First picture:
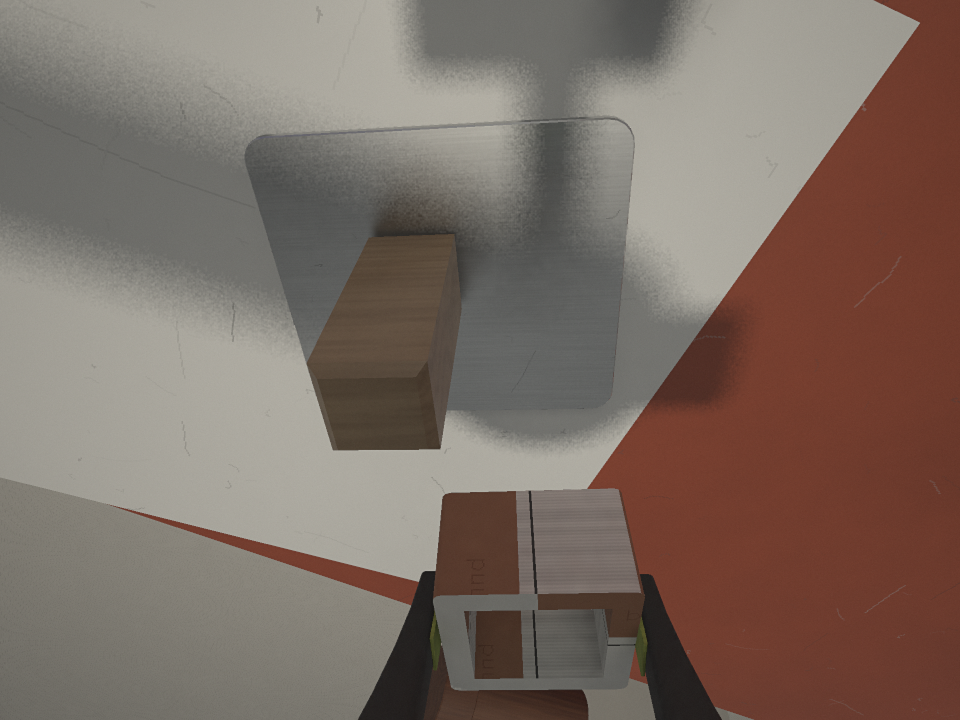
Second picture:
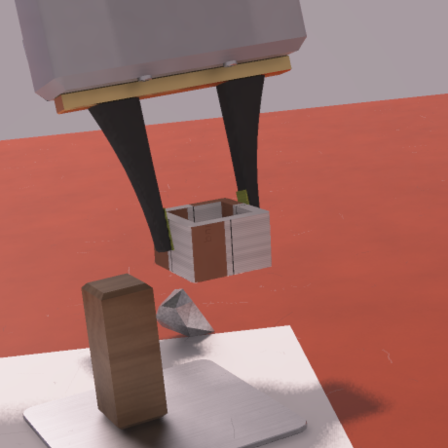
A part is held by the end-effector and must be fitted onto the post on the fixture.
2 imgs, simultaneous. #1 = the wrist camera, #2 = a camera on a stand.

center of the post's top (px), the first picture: (374, 415)
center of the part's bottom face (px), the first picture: (532, 543)
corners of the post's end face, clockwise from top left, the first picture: (316, 379), (415, 377), (427, 449), (337, 450)
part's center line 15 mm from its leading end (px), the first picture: (536, 616)
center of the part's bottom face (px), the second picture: (212, 264)
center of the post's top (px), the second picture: (115, 282)
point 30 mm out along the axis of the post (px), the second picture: (106, 208)
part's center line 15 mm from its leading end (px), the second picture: (209, 225)
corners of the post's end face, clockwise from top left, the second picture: (86, 282), (127, 273), (145, 282), (103, 293)
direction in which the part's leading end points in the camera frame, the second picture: [0.09, 0.96, 0.26]
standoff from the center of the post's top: 7.0 mm
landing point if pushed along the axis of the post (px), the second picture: (213, 282)
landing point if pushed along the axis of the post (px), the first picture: (531, 514)
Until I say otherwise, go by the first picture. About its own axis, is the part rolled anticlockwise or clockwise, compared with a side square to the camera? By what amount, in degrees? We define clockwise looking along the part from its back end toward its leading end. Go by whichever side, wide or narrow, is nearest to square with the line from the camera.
clockwise, 1°
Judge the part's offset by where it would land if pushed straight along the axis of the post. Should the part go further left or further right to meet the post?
left
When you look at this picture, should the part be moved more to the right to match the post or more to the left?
left
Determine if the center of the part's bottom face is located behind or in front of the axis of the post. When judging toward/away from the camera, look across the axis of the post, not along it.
behind
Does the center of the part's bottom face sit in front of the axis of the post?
no
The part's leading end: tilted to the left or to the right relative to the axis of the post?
left
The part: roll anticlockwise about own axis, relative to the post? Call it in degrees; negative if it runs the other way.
0
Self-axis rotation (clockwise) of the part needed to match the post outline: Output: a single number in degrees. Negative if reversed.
0
